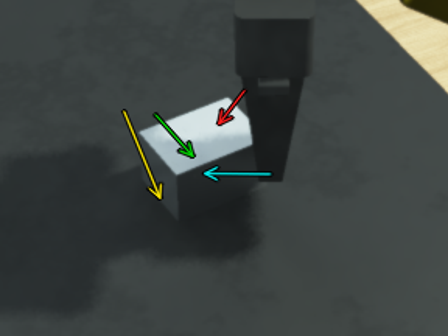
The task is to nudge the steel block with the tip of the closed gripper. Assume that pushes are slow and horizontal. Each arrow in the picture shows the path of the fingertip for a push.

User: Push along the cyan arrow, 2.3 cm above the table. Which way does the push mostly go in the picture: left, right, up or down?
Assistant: left

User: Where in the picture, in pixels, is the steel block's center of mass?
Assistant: [203, 159]

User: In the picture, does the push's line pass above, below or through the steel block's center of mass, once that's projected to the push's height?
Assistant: Below it

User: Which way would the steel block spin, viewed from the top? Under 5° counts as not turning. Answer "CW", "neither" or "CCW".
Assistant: CW
